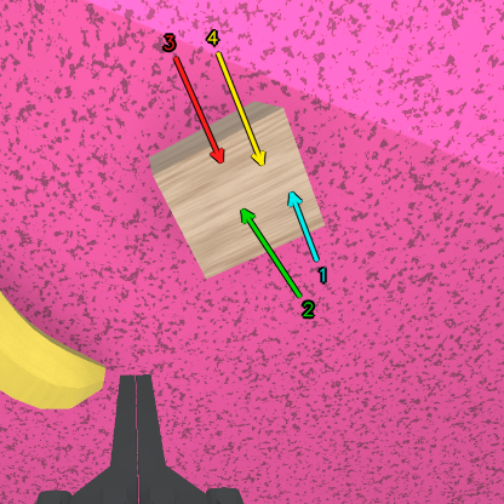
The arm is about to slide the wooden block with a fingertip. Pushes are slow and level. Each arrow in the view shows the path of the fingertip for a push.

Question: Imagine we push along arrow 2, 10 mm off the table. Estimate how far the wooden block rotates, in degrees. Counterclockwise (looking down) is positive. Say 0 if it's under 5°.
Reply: 0
